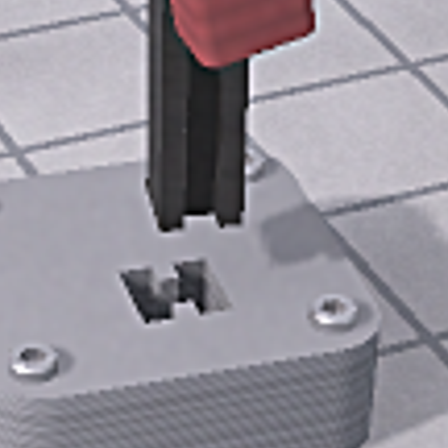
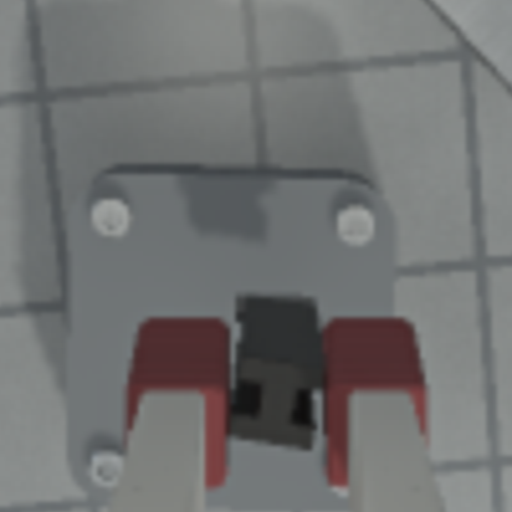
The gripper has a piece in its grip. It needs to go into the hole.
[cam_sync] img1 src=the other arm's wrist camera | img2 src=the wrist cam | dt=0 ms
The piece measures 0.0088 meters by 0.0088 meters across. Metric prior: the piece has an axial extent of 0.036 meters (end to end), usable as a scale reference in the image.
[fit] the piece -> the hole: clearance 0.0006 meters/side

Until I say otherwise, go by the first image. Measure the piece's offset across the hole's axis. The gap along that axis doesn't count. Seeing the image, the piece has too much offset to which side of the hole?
The right

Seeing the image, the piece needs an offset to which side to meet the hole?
The left

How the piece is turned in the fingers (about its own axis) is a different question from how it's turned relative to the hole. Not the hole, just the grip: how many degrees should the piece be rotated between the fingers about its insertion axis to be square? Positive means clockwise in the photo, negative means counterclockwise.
-10°

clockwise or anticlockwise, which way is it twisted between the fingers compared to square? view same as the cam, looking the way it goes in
clockwise

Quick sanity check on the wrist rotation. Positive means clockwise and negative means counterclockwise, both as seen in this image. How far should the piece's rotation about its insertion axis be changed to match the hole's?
-8°

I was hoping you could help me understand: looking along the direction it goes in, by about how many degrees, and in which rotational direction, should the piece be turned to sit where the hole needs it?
8° counterclockwise
